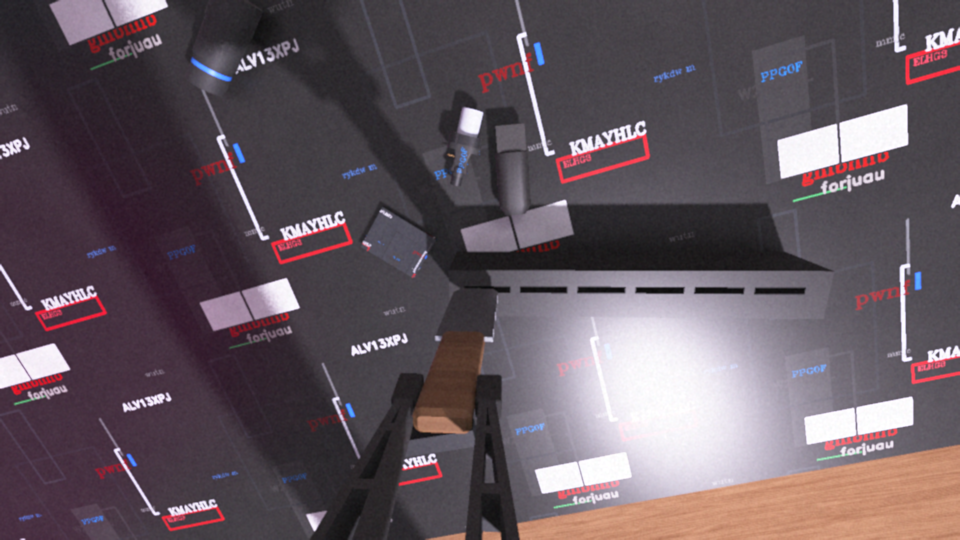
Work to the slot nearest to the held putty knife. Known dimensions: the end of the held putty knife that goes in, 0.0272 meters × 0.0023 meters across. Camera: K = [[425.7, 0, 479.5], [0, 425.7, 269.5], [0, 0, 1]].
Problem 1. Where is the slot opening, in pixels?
(487, 289)

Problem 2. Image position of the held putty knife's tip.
(476, 289)

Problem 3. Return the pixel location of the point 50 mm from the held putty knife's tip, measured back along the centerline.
(468, 322)

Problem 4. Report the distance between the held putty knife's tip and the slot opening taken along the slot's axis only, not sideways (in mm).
1.5 mm

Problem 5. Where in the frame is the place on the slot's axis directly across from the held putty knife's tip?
(487, 290)

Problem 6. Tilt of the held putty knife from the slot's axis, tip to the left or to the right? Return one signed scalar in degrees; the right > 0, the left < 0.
+1

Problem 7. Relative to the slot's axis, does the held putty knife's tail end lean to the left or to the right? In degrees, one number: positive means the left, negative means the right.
+1

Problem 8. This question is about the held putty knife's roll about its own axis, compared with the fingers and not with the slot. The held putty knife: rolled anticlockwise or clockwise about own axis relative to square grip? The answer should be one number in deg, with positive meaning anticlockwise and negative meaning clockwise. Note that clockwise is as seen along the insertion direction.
0
